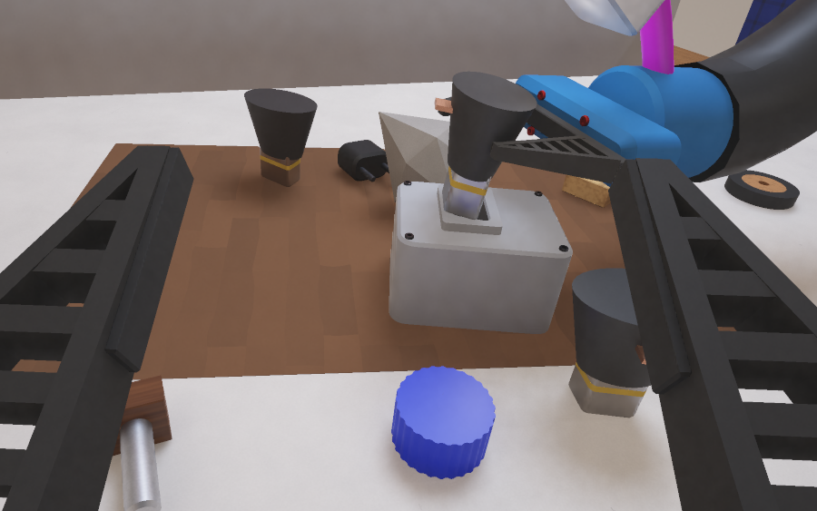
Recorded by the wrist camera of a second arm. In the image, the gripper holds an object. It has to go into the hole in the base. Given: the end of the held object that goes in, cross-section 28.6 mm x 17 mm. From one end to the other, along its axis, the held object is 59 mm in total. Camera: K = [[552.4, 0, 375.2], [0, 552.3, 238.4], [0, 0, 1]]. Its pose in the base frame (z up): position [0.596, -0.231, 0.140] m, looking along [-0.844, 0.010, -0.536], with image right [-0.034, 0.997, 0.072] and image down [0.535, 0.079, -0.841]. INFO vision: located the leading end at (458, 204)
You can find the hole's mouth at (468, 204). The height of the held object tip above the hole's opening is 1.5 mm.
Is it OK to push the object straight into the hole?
No. Swing the object's top 7° left and 3° toward the camera, pivoting on its leading end. Move the object 5.0 mm right and 4.6 mm away from the camera. Then push it straight in.
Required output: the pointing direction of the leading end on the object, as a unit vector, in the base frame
[0.03, -0.12, -0.99]
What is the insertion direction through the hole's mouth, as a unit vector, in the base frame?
[0.00, 0.00, -1.00]
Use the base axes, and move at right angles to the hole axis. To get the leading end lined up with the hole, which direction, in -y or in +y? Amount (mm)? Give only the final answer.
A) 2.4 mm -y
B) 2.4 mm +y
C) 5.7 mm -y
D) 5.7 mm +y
D
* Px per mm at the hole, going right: 2.0
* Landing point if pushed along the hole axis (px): (458, 206)
